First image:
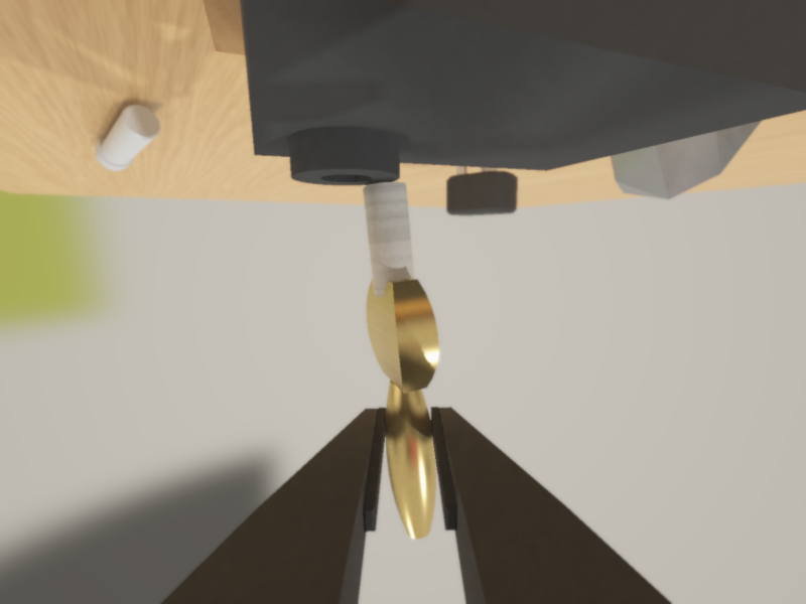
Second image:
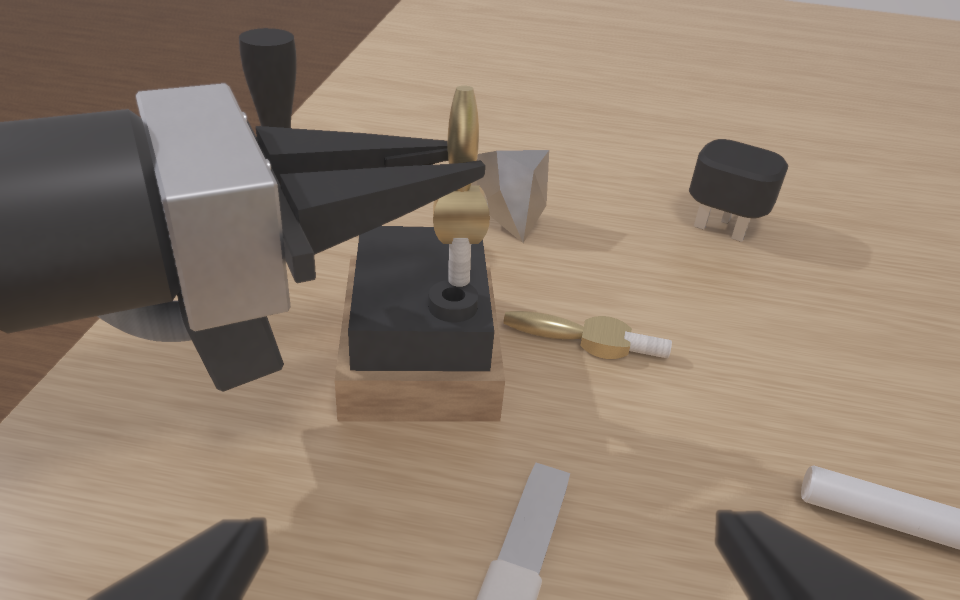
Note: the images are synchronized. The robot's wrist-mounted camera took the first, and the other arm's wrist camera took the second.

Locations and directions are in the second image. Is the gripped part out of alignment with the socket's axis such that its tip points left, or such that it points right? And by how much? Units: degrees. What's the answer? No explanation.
right, 2°
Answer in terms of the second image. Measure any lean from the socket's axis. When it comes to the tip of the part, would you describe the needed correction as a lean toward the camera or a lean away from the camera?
Away
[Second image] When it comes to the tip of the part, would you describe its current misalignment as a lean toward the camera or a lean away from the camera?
Toward
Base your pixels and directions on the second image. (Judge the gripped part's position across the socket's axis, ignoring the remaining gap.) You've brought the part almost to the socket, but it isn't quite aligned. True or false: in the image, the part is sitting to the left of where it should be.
False
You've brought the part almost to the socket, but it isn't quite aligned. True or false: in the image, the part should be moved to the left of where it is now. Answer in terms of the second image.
True
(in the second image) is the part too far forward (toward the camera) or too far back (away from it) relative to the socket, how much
too far back, 8 mm
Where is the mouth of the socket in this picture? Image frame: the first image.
(346,178)
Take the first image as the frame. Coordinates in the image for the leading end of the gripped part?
(384,185)
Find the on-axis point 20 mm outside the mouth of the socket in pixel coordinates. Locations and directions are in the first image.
(351,290)
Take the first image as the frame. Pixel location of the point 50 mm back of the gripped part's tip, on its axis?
(408,426)
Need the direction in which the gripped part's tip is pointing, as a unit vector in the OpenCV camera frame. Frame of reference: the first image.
[-0.09, -0.98, -0.18]
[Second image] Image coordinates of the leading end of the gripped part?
(459,281)
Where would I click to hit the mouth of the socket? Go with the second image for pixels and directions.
(453,294)
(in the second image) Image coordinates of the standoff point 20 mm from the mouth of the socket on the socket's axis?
(456,250)
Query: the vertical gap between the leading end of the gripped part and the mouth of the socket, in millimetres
1 mm
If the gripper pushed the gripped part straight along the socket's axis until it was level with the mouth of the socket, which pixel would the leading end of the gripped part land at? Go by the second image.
(459,282)
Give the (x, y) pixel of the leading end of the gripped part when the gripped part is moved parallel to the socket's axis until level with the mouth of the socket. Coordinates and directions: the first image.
(384,181)
